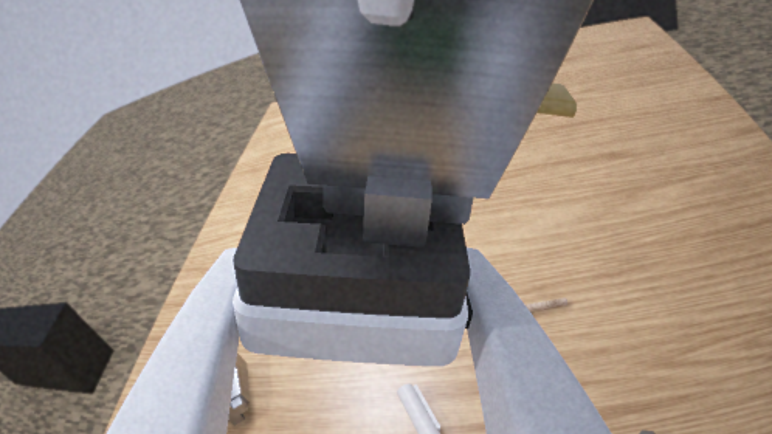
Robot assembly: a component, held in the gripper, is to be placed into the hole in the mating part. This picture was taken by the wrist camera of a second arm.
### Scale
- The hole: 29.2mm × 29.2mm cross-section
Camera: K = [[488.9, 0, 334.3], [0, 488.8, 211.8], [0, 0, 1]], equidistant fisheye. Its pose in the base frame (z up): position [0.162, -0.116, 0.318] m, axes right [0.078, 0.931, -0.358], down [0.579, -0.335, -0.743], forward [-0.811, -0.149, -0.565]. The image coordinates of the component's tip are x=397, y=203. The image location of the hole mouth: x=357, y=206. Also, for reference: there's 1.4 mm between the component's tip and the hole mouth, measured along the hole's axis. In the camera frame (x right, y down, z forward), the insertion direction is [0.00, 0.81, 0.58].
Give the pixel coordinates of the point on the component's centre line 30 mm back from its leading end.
x=407, y=63
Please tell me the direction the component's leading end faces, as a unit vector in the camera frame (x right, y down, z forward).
[0.00, 0.81, 0.58]
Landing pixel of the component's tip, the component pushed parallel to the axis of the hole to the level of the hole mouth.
x=396, y=208
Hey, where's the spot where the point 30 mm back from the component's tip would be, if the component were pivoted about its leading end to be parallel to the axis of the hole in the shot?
x=407, y=63
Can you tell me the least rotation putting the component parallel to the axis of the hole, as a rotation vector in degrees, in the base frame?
[0, 0, 0]
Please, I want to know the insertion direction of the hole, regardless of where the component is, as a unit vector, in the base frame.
[0.00, -0.36, -0.93]
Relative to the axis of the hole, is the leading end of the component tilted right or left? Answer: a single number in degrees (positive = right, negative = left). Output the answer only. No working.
0
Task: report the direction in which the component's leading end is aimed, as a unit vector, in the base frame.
[0.00, -0.36, -0.93]
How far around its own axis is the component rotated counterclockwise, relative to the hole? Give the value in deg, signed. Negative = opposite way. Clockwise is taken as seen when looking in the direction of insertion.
-3
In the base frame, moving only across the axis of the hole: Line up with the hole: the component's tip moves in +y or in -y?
-y
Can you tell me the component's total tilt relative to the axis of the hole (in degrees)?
0 degrees
